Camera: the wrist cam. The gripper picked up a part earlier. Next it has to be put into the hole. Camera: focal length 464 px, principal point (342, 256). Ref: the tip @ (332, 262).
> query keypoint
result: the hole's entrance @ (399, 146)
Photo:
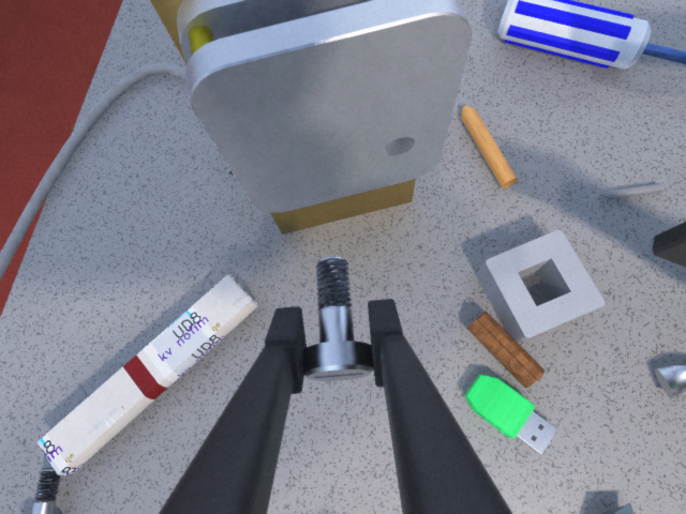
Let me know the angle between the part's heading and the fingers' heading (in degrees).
49°
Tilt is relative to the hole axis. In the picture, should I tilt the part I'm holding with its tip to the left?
Yes
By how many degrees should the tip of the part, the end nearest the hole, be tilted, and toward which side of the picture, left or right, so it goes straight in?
9° to the left
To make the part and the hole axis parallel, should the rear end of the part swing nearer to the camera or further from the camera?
Further
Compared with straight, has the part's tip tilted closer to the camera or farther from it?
Farther from the camera.
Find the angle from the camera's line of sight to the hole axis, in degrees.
61°
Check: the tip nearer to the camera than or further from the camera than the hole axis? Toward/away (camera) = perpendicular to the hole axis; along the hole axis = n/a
Nearer
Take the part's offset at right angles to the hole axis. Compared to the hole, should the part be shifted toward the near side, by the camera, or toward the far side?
Toward the far side, 13.5 mm.
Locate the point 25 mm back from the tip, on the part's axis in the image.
(338, 368)
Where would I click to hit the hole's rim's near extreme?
(398, 138)
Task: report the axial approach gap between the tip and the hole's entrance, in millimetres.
32.0 mm
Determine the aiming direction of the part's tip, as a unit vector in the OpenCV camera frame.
[-0.07, -0.91, 0.41]
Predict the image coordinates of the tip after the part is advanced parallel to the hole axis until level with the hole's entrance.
(304, 148)
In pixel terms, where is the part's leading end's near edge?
(328, 256)
